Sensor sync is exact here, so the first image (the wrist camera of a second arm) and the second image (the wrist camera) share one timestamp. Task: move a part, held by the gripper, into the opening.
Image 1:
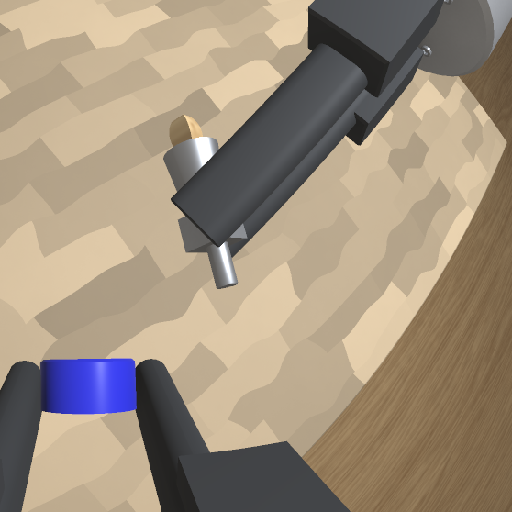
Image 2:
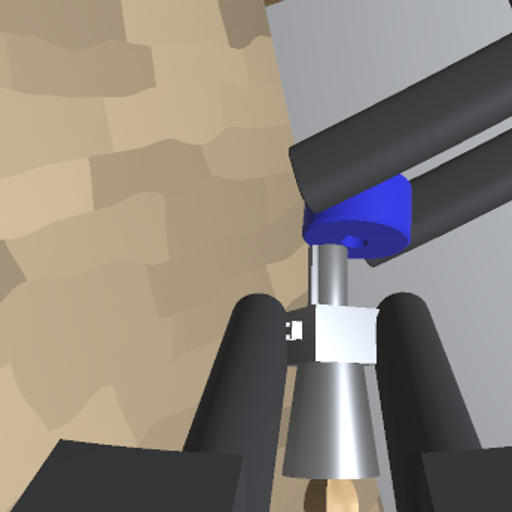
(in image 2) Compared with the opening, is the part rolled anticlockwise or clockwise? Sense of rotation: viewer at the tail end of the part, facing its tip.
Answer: anticlockwise
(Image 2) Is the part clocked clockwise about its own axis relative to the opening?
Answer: no
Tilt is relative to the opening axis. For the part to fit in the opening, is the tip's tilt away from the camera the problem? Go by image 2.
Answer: No
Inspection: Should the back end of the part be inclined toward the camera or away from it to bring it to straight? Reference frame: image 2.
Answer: The back end should be inclined 8° toward the camera.
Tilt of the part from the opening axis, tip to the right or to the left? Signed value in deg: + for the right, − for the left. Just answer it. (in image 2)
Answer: -4
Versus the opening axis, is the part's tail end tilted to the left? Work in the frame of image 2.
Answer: no
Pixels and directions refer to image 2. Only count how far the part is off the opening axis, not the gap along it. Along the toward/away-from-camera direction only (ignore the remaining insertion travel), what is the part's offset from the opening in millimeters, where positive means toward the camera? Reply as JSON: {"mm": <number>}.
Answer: {"mm": 45}
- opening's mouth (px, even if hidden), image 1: (84, 360)
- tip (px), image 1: (227, 286)
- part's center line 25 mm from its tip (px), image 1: (207, 210)
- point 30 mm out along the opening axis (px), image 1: (83, 268)
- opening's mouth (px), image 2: (354, 242)
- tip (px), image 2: (330, 247)
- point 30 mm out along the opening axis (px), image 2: (348, 349)
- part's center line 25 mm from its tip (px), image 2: (330, 369)
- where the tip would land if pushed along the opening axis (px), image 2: (336, 162)
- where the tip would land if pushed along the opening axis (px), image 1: (232, 351)
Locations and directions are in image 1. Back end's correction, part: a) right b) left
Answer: a
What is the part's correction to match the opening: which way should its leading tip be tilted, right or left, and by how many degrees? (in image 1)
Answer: Left, 9 degrees
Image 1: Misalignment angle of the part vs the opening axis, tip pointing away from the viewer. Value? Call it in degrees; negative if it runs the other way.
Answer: 2
